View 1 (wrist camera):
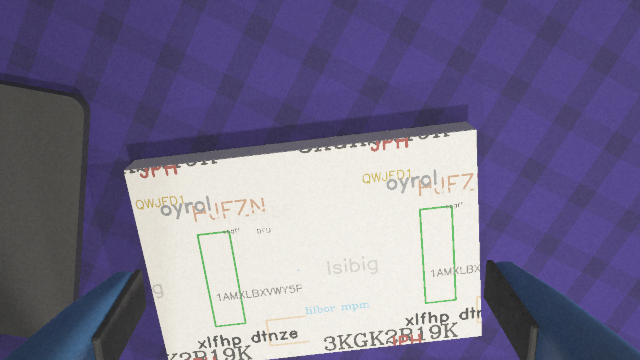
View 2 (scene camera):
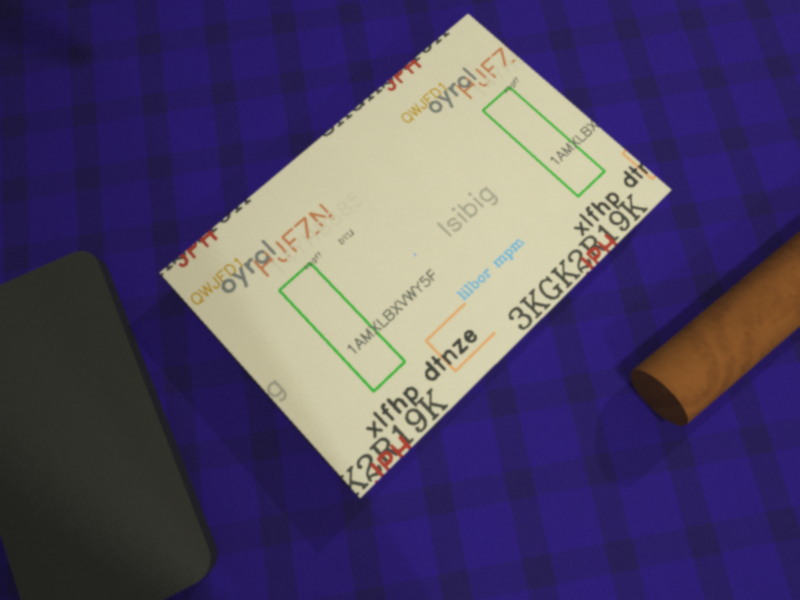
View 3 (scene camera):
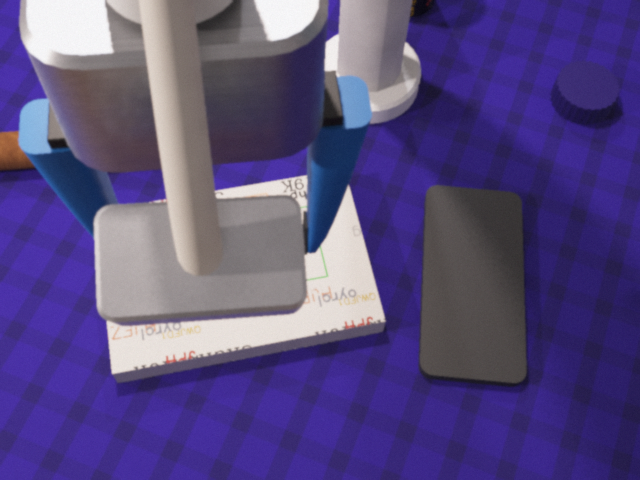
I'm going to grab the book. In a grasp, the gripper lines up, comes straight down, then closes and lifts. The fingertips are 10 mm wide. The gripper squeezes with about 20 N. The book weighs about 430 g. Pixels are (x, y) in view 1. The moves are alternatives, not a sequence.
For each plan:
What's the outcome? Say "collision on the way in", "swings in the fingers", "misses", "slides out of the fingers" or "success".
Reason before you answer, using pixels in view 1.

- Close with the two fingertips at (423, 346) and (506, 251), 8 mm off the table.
Way in: clear.
The fingers overlap it by 13 mm from their tips.
They meet a corner or a slope.
That's too steep for friction to hold.
Answer: slides out of the fingers

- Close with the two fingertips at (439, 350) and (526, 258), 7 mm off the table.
Way in: clear.
The fingers overlap it by 15 mm from their tips.
They meet a corner or a slope.
That's too steep for friction to hold.
Answer: slides out of the fingers
